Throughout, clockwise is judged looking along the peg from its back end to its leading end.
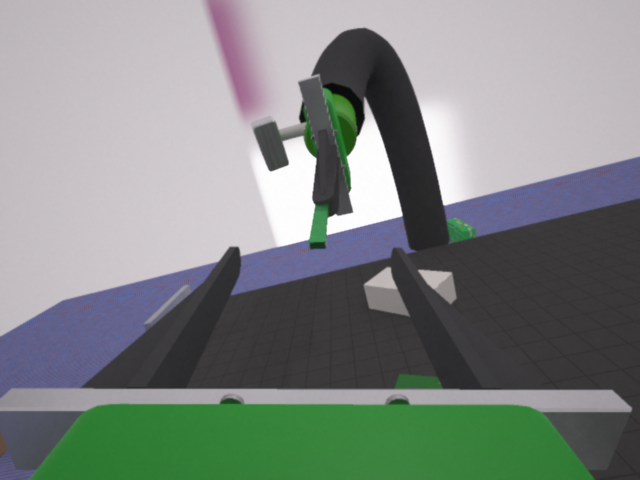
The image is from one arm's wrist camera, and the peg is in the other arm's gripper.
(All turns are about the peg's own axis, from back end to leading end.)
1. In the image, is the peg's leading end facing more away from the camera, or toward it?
toward
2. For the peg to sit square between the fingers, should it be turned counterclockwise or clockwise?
clockwise
